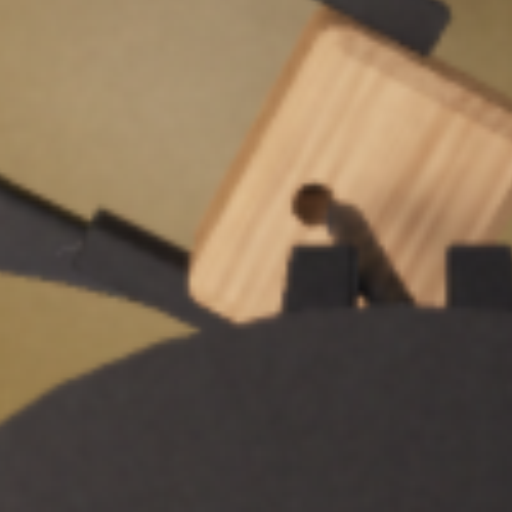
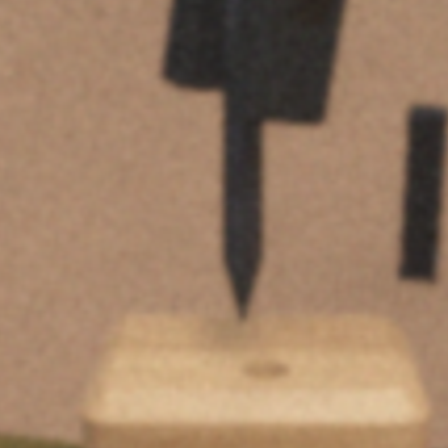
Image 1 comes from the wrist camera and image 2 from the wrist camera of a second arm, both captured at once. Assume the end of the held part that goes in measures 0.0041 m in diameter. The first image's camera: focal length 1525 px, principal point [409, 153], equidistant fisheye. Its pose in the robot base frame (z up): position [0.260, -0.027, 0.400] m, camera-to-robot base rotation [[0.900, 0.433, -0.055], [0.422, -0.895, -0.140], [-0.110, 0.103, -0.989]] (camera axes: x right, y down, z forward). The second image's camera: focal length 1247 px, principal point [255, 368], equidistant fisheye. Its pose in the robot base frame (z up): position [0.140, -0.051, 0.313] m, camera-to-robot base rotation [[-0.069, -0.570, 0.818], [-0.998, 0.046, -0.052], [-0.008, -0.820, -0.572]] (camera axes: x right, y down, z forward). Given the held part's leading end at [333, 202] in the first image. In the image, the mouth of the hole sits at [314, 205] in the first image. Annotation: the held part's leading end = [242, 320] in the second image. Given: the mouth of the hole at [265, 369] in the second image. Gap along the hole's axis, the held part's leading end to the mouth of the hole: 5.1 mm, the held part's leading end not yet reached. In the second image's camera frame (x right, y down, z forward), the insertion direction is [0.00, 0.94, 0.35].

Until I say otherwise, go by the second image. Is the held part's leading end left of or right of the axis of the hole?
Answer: Left
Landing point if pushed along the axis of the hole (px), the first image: [330, 190]
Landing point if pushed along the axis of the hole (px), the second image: [243, 367]
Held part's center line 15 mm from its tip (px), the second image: [242, 173]
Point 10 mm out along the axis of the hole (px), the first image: [318, 230]
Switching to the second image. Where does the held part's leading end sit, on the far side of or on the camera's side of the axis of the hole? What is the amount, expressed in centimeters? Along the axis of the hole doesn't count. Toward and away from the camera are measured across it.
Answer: Far side, 0.08 cm
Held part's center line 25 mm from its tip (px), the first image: [383, 291]
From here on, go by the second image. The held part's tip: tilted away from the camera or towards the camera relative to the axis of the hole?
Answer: Towards
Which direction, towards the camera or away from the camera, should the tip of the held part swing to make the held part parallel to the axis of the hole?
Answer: Away
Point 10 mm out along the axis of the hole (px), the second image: [265, 276]
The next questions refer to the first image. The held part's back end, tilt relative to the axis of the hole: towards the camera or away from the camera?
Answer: Away
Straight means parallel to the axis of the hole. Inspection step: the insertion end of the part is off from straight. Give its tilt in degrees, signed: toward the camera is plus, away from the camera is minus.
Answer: 5°
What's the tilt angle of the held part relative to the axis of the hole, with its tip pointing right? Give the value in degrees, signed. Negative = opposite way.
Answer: -6
